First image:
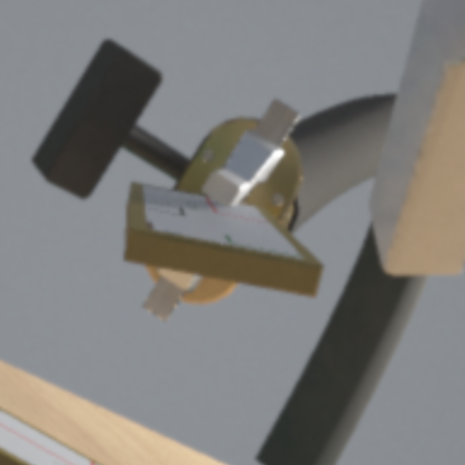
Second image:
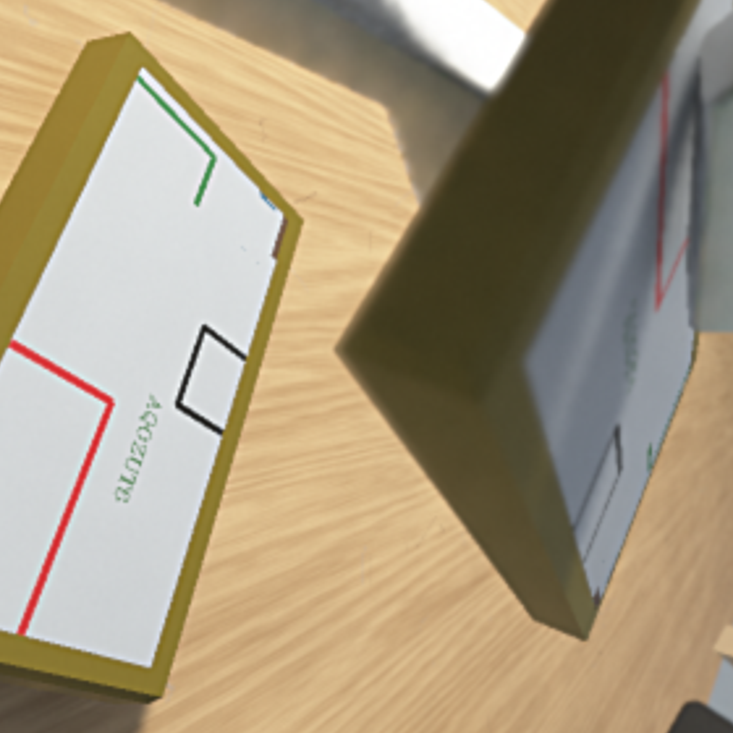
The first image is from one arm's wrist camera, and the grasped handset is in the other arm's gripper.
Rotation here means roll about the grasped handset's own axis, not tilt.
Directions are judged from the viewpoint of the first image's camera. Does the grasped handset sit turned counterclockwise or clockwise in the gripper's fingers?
counterclockwise

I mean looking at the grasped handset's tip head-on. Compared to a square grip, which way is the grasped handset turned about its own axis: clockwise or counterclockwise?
counterclockwise

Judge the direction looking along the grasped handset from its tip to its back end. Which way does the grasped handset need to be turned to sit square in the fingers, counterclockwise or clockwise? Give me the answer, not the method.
clockwise
